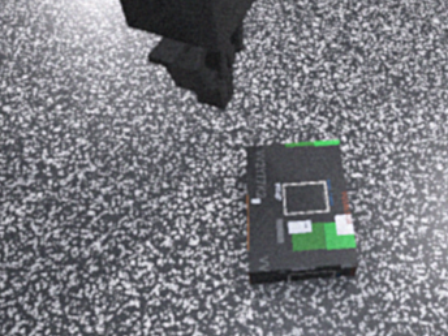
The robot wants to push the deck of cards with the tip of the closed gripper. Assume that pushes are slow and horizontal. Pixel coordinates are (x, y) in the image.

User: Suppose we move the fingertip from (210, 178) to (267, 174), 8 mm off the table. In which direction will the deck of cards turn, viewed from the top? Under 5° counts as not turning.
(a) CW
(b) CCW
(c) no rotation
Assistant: a
